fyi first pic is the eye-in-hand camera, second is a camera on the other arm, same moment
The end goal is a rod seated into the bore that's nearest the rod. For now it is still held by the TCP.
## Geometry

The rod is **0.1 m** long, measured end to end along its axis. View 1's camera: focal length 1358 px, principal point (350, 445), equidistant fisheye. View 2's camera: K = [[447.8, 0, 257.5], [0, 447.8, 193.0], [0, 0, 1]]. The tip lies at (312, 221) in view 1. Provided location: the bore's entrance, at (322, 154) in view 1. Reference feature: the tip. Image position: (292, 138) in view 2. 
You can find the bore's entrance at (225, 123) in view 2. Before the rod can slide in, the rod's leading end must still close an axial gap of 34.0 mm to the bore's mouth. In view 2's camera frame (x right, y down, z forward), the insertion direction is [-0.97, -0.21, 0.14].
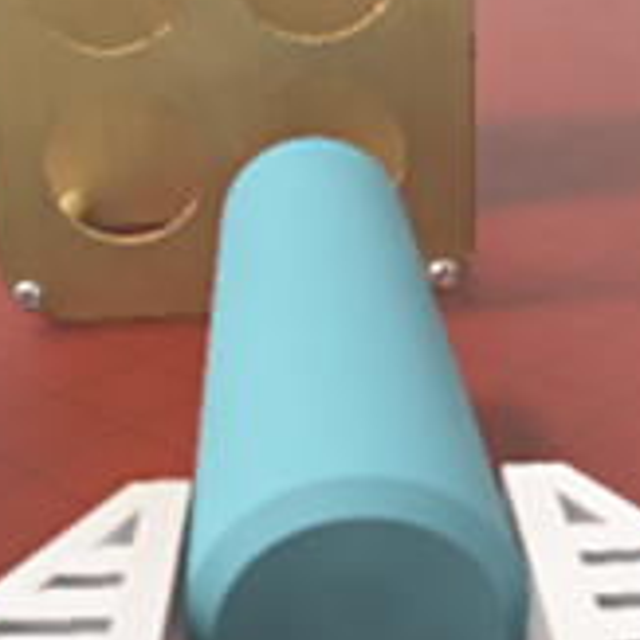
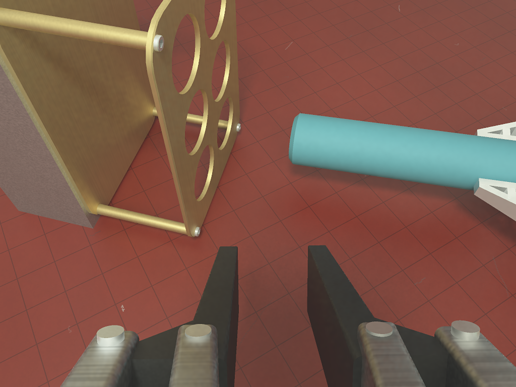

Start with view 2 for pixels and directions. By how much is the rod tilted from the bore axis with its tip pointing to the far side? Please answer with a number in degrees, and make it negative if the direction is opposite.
+1

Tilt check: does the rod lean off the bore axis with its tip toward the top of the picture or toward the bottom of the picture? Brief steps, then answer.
Tip at (292, 138)
50 mm back along its center line: (399, 152)
If it were straight, that would be at (398, 158)
The difference has a component of 6.0 px toward the top of the picture
At about 2.19 px/mm, that's 6.0 / 2.19 = 2.7 mm
Its tail end leans asin(2.7 / 50) = 3° that way, so its tip points toward the bottom of the picture
Answer: Down
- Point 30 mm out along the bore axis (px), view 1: (323, 215)
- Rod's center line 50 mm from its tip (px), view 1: (328, 362)
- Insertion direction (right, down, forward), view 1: [-0.03, -0.48, 0.88]
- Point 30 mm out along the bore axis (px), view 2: (284, 135)
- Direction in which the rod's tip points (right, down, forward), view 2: [-0.97, -0.15, 0.16]
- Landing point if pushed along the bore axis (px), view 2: (224, 125)
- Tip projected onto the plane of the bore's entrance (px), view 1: (312, 152)

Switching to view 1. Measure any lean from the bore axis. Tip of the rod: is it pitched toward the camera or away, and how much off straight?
Away, 3°
